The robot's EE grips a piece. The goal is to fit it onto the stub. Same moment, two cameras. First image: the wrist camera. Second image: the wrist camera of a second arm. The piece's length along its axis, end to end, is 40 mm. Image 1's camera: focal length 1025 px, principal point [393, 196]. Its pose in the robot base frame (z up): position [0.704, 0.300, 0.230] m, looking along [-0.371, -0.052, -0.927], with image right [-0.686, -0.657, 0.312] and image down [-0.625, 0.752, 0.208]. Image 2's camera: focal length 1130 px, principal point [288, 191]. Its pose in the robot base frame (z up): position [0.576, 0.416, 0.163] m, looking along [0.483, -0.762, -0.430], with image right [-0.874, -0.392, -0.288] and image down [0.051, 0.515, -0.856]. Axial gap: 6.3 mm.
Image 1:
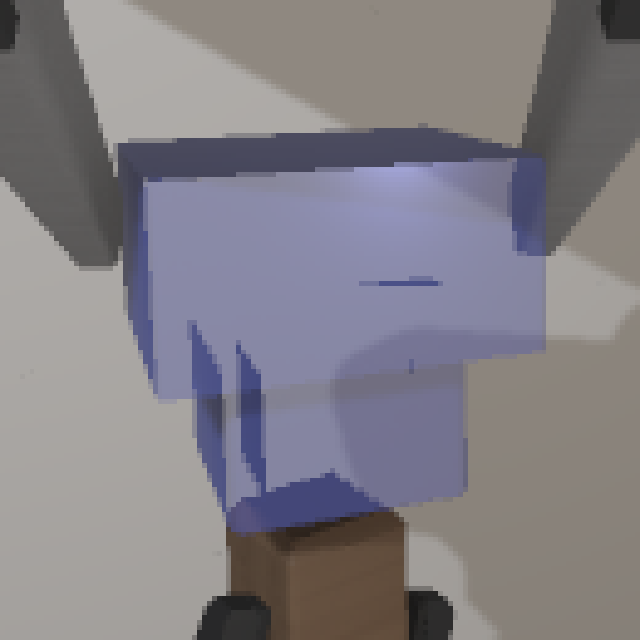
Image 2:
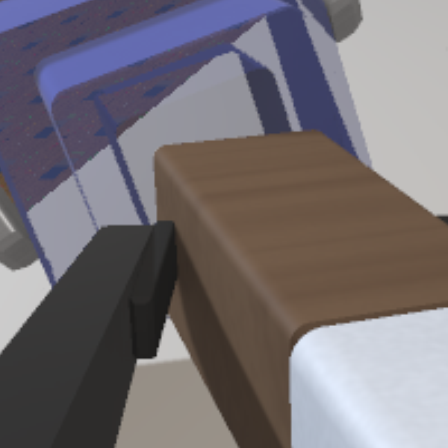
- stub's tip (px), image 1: [314, 503]
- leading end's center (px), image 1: [323, 466]
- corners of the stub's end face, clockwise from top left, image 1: [237, 498], [332, 469], [394, 508], [293, 543]
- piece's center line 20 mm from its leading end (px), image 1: [319, 312]
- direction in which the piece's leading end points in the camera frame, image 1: [0.02, 0.99, 0.17]
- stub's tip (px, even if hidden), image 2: [238, 215]
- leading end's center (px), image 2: [219, 169]
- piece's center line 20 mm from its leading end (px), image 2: [179, 126]
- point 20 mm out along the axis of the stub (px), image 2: [195, 163]
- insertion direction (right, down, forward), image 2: [0.30, 0.29, -0.91]
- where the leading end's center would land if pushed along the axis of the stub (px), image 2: [234, 186]
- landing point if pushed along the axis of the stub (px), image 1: [325, 513]

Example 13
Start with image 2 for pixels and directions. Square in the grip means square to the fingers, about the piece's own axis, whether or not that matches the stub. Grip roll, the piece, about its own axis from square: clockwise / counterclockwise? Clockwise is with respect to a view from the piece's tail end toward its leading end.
counterclockwise

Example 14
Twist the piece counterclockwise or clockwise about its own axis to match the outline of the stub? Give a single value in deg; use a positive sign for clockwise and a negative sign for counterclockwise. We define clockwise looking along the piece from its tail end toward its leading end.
-16

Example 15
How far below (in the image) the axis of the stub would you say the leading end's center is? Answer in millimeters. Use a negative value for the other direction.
-3

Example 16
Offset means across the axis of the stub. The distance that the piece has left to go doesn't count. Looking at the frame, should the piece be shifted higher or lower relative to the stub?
Lower
